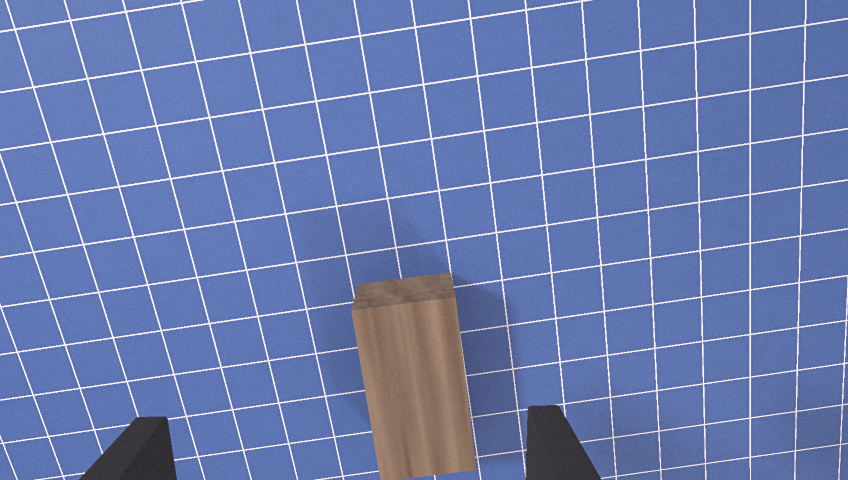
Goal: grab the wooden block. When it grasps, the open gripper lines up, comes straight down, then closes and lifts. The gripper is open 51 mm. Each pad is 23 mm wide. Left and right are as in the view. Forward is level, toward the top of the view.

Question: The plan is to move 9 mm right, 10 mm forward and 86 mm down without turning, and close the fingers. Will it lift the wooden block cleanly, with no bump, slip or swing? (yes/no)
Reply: no
